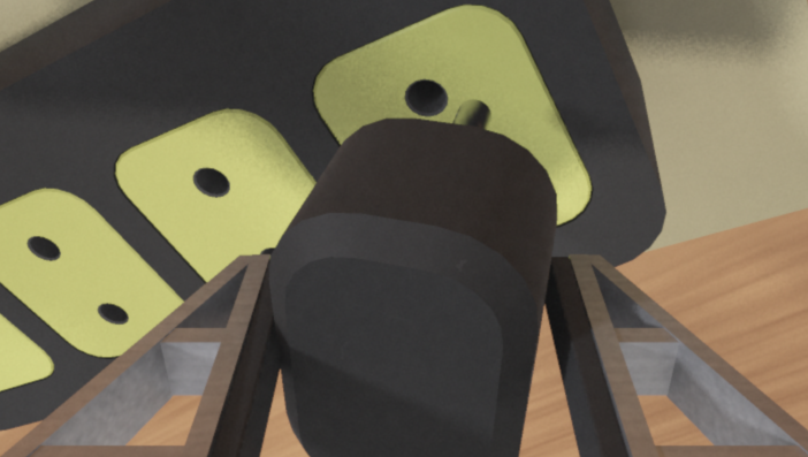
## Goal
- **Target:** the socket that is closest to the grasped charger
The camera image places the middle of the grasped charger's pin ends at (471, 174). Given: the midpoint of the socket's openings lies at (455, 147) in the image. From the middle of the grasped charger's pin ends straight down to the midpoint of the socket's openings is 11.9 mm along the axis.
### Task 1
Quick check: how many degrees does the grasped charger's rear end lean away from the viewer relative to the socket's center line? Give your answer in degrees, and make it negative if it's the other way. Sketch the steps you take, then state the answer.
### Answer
Tip at (471, 174)
30 mm back along its center line: (416, 326)
If it were straight, that would be at (451, 346)
The difference has a component of 12.5 px toward the viewer
At about 6.23 px/mm, that's 12.5 / 6.23 = 2.0 mm
Its rear end leans asin(2.0 / 30) = 4° that way, so its tip points away from the viewer
=> -4

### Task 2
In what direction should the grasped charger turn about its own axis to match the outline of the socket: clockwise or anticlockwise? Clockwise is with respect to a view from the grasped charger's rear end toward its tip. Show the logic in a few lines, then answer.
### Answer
Across its tip, its midline runs from (456, 172) to (486, 177)
Matched to the socket, that would run from (457, 178) to (485, 170)
So it's rolled about 28° clockwise
=> Anticlockwise

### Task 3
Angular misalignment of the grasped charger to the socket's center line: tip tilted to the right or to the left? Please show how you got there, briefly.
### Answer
Tip at (471, 174)
30 mm back along its center line: (416, 326)
If it were straight, that would be at (451, 346)
The difference has a component of 37.3 px to the left
At about 9.54 px/mm, that's 37.3 / 9.54 = 3.9 mm
Its rear end leans asin(3.9 / 30) = 7° that way, so its tip points to the right
=> Right

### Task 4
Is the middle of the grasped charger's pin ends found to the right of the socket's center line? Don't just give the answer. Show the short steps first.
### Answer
Tip at (471, 174), socket at (455, 147)
Gap along the axis ≈ 11.9 mm
Pushed straight in, it lands at (476, 125)
Its miss has a component of 18.6 px to the right
Scale that way ≈ 6.69 px/mm
Offset = 18.6 / 6.69 = 2.8 mm
=> Yes

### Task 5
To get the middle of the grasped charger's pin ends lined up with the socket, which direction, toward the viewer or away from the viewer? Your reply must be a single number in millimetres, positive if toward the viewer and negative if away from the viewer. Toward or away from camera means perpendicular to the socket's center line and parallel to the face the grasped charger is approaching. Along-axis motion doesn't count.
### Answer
-4.4

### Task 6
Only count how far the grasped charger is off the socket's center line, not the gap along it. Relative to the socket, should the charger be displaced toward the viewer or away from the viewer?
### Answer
Away from the viewer
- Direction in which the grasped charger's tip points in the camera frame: [0.25, -0.56, 0.79]
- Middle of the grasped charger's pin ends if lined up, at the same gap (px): (447, 197)
